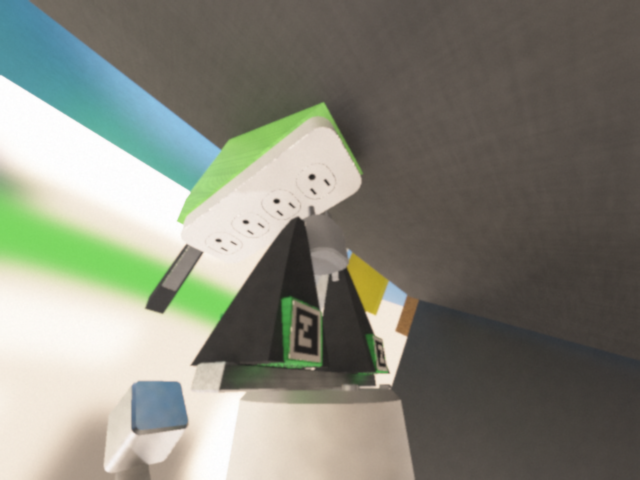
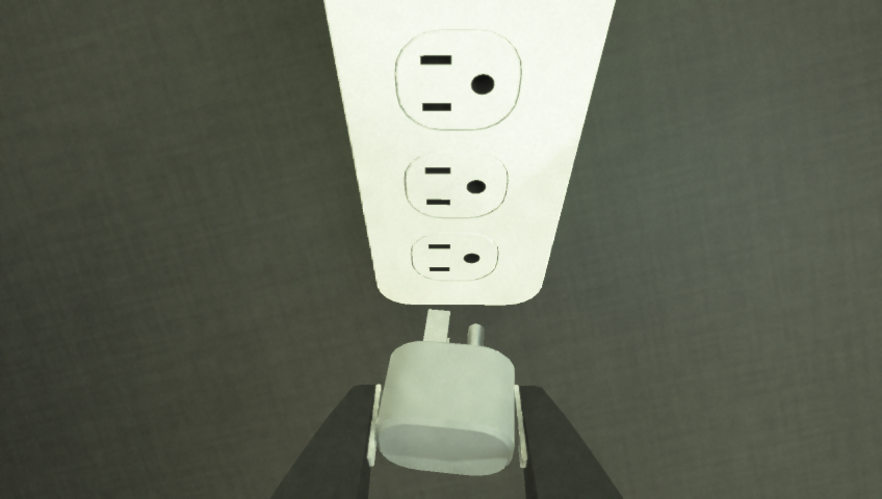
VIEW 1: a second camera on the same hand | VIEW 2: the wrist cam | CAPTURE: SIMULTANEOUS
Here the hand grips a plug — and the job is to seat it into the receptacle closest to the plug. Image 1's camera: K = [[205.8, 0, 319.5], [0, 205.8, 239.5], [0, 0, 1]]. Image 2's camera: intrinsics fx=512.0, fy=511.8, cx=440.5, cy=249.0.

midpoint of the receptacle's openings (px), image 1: [316, 182]
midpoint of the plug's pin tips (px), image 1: [315, 212]
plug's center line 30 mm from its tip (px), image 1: [320, 251]
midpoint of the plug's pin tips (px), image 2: [456, 326]
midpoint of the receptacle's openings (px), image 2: [454, 258]
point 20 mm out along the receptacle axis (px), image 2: [454, 308]
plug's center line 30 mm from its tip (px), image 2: [446, 419]
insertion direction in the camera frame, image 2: [0.01, -0.78, 0.62]
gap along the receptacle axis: 29.7 mm
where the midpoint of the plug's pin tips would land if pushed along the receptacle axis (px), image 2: [455, 248]
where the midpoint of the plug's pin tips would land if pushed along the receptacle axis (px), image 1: [310, 186]

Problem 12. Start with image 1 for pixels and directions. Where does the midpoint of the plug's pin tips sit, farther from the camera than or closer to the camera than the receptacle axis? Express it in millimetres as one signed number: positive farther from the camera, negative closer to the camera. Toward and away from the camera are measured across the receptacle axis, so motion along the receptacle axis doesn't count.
1.7

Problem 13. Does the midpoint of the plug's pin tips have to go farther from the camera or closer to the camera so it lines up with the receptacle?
closer

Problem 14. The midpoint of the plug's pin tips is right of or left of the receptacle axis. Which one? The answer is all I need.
left

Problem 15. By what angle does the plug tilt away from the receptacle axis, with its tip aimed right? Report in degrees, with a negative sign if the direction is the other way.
5

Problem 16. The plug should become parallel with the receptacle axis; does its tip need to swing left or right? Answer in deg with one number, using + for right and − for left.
-5

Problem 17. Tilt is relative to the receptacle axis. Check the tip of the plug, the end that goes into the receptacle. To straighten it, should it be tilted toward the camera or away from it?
Away from it

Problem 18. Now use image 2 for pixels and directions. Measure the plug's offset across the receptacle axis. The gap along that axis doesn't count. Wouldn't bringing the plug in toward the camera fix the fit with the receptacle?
No

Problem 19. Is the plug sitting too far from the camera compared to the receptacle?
No
